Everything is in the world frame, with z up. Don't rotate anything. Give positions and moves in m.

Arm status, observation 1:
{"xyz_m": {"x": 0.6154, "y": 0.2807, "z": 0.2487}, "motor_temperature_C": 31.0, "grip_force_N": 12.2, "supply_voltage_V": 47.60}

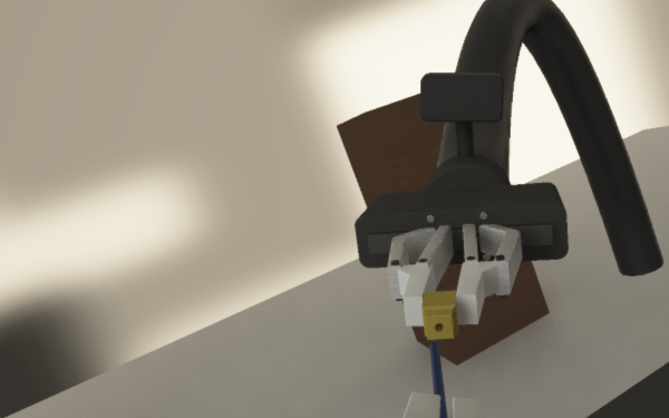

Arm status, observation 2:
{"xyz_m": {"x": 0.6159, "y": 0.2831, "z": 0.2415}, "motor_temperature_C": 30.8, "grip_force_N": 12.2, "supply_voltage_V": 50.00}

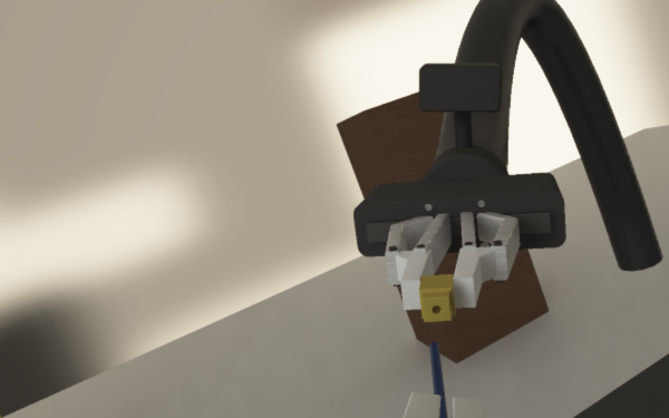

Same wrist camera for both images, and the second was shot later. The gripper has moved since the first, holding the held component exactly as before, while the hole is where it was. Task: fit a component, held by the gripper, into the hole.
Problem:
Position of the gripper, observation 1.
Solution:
{"x": 0.6154, "y": 0.2807, "z": 0.2487}
